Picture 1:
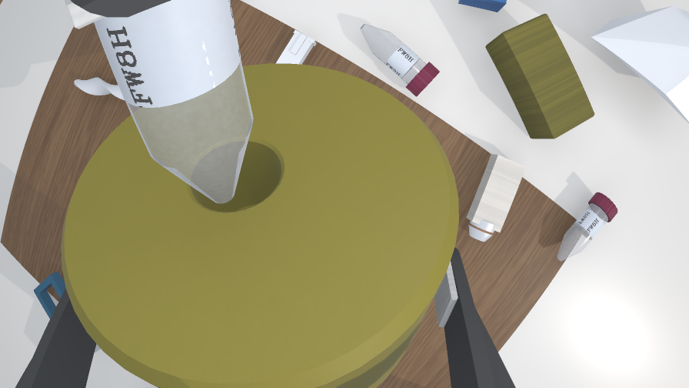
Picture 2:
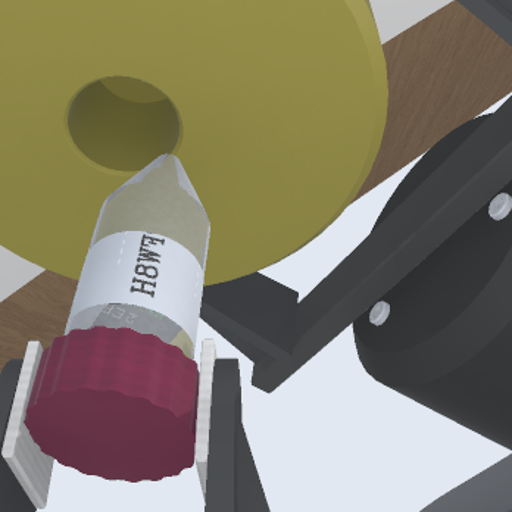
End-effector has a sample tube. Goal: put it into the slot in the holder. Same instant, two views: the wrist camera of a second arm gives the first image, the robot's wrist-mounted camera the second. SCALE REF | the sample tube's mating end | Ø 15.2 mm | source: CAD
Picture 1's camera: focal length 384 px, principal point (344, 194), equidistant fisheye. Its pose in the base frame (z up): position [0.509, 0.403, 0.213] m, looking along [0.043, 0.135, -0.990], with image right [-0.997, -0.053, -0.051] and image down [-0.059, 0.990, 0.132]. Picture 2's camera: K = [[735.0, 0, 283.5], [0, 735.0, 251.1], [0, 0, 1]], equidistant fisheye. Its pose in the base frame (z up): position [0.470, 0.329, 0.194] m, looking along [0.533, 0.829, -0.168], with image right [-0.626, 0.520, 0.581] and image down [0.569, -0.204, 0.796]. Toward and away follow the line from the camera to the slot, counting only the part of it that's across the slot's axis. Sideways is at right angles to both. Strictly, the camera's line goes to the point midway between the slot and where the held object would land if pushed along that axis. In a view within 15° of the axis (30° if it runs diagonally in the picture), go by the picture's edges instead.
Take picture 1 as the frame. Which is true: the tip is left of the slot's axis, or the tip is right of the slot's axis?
left
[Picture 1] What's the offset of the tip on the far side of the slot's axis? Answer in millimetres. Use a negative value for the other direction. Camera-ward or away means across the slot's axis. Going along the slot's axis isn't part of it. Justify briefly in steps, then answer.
Picture 1: tip at (223, 194), slot at (234, 171)
Picture 2: tip at (168, 164), slot at (122, 128)
Let g be the gap along the axis, d the offset away from picture 1's camera, and s the offset to the right in picture 1
s ≈ -3.1 mm
In picture 1 it looks -2.9 mm out along the axis: 0.71 g + 0.71 d + 0.02 s = -2.9
In picture 2 it looks 8.0 mm across the axis (right is positive): -0.98 d - 0.18 s = 8.0
Solving: g = 3.6 mm, d = -7.6 mm
Answer: -7.6
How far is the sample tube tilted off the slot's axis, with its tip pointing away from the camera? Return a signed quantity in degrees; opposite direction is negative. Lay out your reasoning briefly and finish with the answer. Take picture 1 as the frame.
If it were straight, the sample tube would be seen about 42° from end-on
It's seen about 44° from end-on
Its tail end leans 44 - 42 = 2° farther from the camera, so its tip points closer to the camera
Answer: -2
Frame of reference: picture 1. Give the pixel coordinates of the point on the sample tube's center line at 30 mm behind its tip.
(164, 18)
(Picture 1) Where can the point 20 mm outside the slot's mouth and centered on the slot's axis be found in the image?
(208, 78)
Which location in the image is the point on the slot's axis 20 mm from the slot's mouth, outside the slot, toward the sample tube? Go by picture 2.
(99, 216)
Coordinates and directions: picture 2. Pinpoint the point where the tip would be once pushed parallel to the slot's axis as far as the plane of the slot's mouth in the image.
(170, 150)
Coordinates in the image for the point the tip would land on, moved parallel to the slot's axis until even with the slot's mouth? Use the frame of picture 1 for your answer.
(228, 207)
